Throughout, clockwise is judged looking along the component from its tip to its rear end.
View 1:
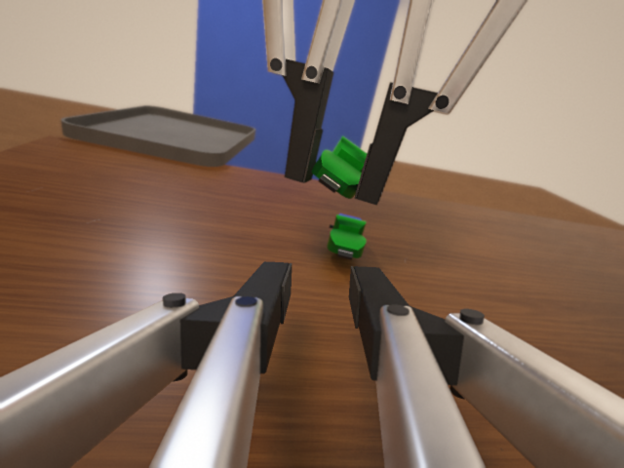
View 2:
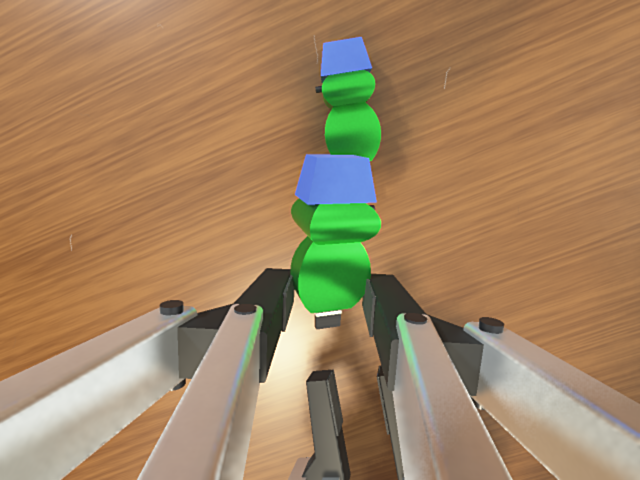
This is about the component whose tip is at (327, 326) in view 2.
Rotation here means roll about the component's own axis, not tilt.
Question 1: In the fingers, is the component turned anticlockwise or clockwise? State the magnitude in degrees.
clockwise, 20 deg

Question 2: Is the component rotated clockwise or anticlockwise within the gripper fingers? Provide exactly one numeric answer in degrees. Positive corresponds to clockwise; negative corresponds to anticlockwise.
20
